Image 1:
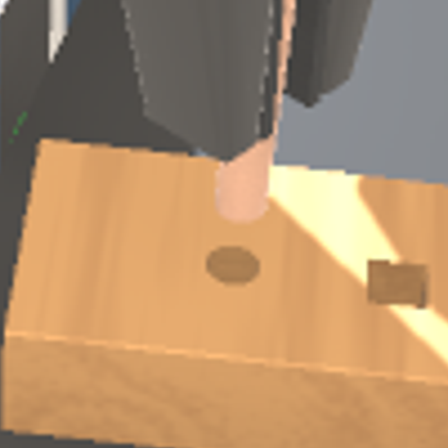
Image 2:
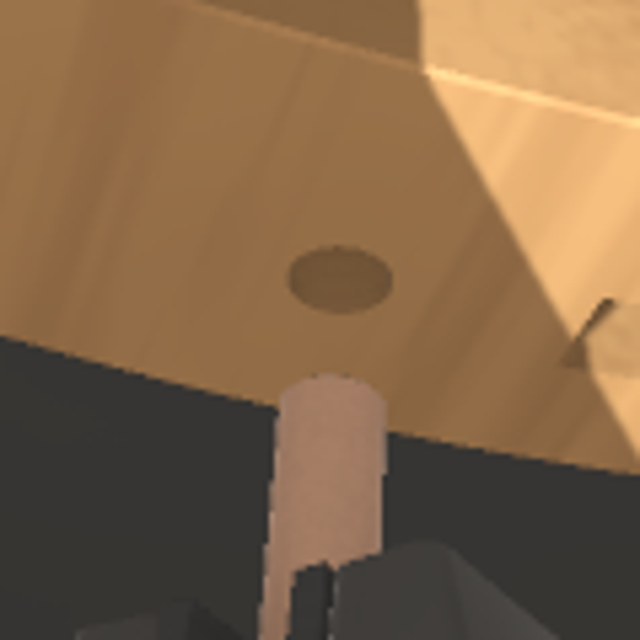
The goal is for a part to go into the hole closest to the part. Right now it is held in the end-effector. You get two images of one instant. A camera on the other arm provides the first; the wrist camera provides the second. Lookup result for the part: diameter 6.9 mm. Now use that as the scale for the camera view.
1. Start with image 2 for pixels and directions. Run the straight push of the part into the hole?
Yes. It's lined up and straight, so push it straight in.
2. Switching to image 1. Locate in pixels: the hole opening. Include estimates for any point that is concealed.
(232, 265)
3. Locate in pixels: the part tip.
(239, 208)
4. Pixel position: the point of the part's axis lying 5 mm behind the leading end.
(243, 181)
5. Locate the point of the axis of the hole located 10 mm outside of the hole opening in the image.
(239, 213)
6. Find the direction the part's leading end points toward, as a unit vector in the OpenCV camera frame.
[-0.09, 0.65, 0.76]
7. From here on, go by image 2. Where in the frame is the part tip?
(332, 398)
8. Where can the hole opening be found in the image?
(340, 281)
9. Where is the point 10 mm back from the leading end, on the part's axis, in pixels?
(325, 519)
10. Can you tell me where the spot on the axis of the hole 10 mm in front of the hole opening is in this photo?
(334, 388)
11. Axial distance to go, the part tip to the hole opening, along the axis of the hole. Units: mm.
10.9 mm
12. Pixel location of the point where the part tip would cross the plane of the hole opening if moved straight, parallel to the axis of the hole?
(338, 280)
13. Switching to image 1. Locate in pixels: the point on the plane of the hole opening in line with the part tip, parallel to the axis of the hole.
(232, 265)
